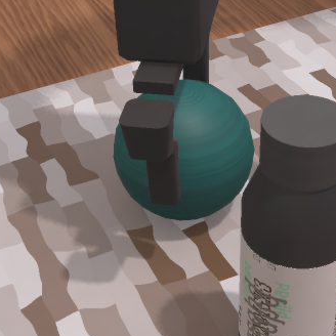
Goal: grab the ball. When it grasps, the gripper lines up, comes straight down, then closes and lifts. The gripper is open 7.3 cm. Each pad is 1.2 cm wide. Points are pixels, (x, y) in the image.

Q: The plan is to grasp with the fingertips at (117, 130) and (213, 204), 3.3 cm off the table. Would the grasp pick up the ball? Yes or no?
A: Yes
